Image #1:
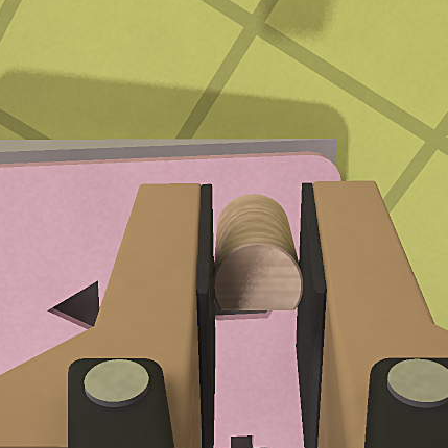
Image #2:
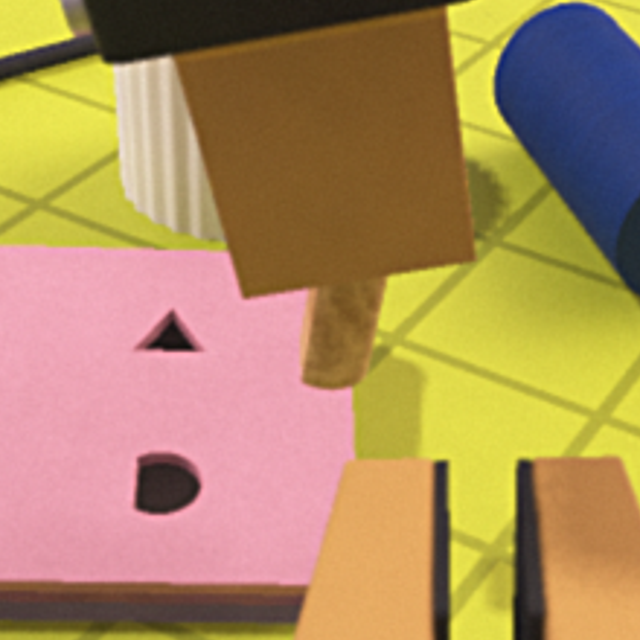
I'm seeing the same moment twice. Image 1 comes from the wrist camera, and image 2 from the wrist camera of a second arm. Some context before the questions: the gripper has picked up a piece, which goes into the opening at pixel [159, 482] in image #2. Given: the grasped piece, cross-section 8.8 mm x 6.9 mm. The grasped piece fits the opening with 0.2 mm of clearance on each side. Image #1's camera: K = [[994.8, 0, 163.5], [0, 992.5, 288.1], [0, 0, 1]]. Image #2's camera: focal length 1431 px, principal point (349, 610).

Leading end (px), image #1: (253, 229)
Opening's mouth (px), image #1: (242, 302)
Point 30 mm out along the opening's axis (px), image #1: (273, 404)
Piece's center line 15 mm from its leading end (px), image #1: (255, 260)
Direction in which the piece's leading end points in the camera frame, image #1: [0.07, -0.28, 0.96]
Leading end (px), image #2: (324, 364)
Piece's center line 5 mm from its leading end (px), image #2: (332, 323)
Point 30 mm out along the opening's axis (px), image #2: (143, 269)
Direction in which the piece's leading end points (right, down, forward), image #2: [-0.17, 0.67, 0.72]
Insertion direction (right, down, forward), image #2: [-0.05, 0.59, 0.81]
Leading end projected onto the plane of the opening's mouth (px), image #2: (318, 479)
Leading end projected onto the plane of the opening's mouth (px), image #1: (236, 186)
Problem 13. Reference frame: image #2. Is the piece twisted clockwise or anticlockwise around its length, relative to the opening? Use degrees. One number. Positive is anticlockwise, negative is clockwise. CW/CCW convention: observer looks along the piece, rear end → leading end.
0
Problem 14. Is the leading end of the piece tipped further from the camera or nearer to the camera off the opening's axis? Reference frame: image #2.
Nearer
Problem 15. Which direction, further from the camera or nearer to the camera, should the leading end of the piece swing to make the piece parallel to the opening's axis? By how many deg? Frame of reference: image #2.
6° further
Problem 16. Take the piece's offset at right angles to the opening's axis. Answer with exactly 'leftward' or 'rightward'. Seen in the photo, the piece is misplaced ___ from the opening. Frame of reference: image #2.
rightward
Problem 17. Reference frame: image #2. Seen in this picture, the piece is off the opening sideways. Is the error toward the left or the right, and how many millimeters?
Toward the right, 17 mm
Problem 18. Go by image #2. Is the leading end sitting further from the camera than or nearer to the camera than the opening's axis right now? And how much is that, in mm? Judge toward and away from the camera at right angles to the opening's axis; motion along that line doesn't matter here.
0 mm
